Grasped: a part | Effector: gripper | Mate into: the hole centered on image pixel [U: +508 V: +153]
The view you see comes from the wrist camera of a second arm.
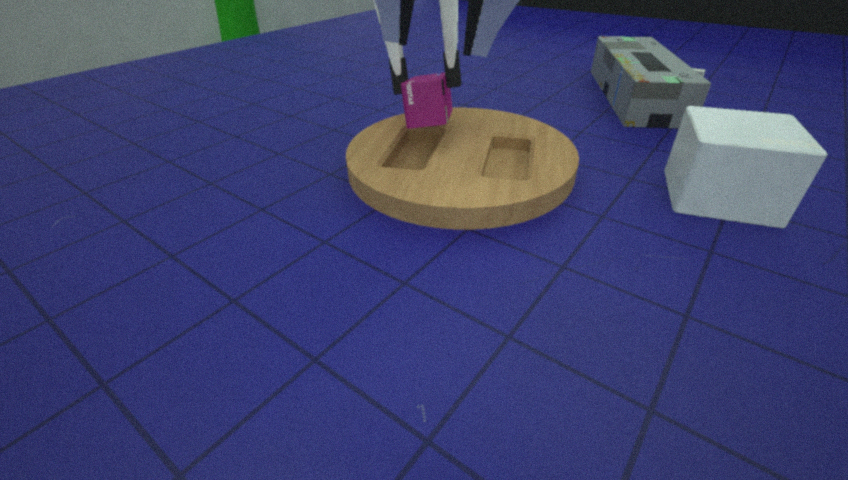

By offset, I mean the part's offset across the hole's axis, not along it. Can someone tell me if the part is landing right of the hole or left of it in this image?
It's landing left of it.

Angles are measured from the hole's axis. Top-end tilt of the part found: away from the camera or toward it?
The top end is tilted 11.8° away from the camera.

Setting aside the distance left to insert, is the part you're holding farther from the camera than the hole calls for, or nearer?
Farther

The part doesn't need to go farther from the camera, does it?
No, it doesn't.

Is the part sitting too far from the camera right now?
Yes

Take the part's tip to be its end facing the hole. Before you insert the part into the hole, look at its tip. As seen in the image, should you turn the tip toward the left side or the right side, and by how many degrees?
The left side, 7.7 degrees

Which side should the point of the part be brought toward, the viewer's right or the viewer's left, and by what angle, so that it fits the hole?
The viewer's left, 7.7°

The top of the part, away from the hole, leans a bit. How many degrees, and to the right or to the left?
7.7° to the left
